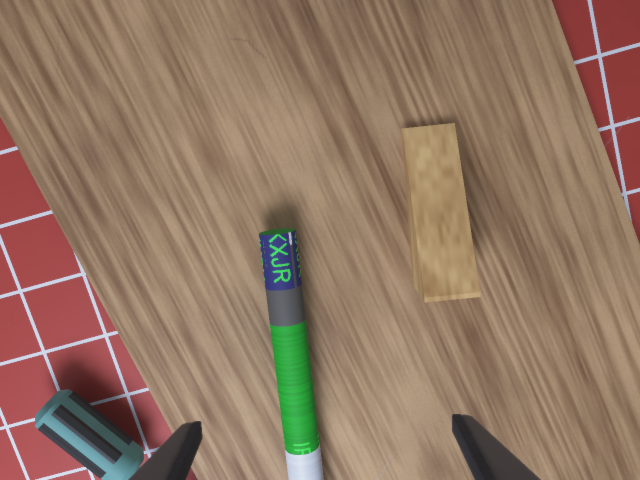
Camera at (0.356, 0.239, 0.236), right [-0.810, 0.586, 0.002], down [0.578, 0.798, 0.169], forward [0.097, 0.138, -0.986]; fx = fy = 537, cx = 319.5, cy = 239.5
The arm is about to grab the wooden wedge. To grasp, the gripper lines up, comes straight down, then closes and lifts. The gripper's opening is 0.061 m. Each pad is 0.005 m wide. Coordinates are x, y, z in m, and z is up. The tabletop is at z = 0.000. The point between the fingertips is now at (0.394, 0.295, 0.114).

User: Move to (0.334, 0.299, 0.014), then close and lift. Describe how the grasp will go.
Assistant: It's held firmly, and lifts cleanly.

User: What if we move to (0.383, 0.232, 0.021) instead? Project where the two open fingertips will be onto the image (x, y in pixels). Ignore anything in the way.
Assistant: (174, 175) and (328, 171)

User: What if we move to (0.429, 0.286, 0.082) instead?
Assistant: (115, 416) and (313, 411)
